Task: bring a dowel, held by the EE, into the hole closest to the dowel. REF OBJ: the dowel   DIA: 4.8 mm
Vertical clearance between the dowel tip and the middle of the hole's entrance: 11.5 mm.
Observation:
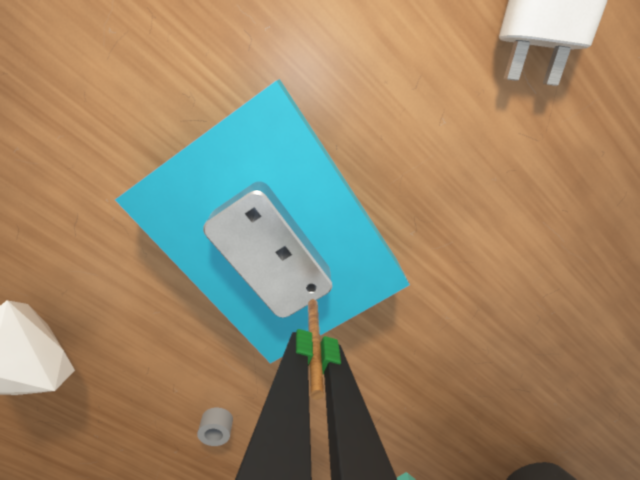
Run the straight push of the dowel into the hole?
Yes. It's lined up and straight, so slide it straight in.
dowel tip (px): (312, 300)
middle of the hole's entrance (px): (311, 288)
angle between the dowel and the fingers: 0°
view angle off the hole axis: 32°
